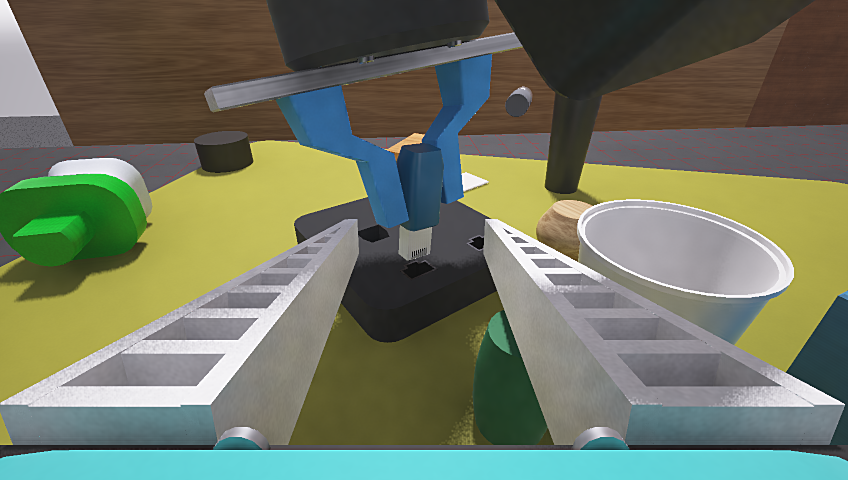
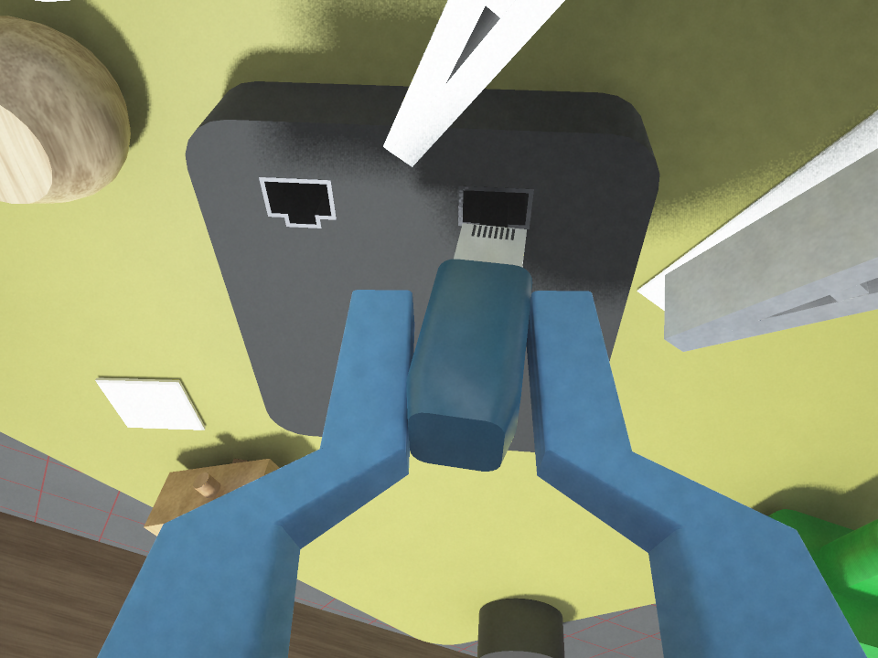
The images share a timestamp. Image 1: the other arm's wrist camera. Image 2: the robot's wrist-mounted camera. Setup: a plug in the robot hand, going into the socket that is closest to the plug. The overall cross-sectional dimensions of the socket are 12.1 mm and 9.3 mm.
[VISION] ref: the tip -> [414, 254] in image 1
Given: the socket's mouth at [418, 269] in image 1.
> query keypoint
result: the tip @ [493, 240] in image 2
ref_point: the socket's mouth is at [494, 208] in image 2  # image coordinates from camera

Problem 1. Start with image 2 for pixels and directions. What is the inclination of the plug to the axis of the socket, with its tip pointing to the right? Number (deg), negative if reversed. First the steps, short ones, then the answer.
Tip at [493, 240]
30 mm back along its center line: [471, 357]
If it were straight, that would be at [488, 359]
The difference has a component of 17.0 px to the left
At about 6.74 px/mm, that's 17.0 / 6.74 = 2.5 mm
Its back end leans asin(2.5 / 30) = 5° that way, so its tip points to the right
=> 5
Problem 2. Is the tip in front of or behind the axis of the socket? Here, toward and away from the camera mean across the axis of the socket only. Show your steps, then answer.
Image 2: tip at [493, 240], socket at [494, 208]
Image 1: tip at [414, 254], socket at [418, 269]
Let g be the gap along the axis, d the offset away from image 2's camera, and s the offset to the right in image 2
s ≈ 0.0 mm
In image 2 it looks 5.9 mm out along the axis: 0.54 g + 0.84 d = 5.9
In image 1 it looks 6.6 mm out along the axis: 0.82 g + 0.46 d - 0.34 s = 6.6
Solving: g = 6.4 mm, d = 2.9 mm
=> Behind
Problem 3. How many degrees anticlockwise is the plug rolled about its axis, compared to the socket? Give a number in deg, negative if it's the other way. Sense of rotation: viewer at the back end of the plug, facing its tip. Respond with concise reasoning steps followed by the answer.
Across its tip, its midline runs from [462, 237] to [525, 243]
Matched to the socket, that would run from [462, 237] to [525, 243]
So it's rolled about 0°
=> 0
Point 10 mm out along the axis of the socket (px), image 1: [418, 250]
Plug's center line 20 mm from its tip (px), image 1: [417, 211]
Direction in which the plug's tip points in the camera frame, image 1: [-0.06, 0.88, 0.46]
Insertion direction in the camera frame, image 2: [0.09, -0.69, 0.72]
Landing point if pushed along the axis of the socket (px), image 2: [494, 220]
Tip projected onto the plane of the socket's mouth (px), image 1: [414, 266]
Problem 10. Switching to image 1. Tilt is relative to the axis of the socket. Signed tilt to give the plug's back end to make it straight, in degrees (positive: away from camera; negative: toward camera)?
-3°
